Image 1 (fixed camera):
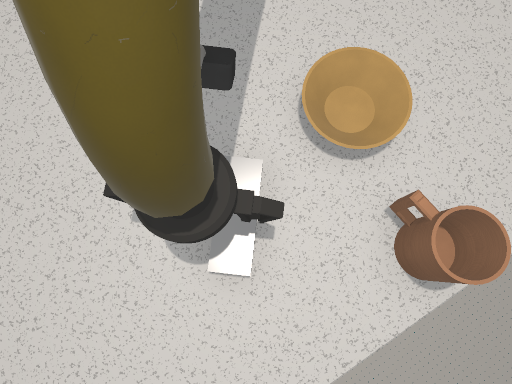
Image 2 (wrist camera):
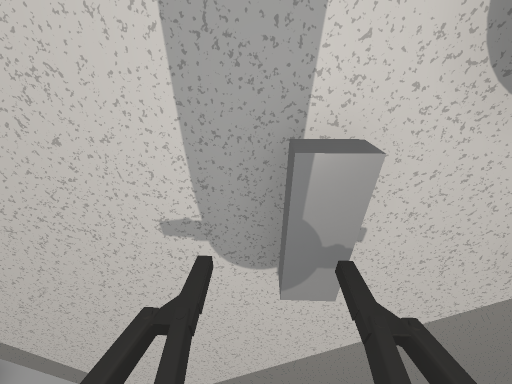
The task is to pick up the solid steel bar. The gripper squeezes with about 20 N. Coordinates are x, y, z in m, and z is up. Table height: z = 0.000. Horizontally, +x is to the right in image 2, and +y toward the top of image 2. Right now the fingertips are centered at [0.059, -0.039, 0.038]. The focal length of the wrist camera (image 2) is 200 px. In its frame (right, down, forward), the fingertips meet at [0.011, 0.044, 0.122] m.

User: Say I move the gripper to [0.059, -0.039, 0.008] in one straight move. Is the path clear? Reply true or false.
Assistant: false

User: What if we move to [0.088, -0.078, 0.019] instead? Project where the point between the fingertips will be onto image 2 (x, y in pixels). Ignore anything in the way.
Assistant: [308, 278]

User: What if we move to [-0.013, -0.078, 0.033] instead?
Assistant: [173, 290]

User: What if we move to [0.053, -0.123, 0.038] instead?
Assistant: [263, 332]

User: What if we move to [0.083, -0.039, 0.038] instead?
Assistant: [313, 264]
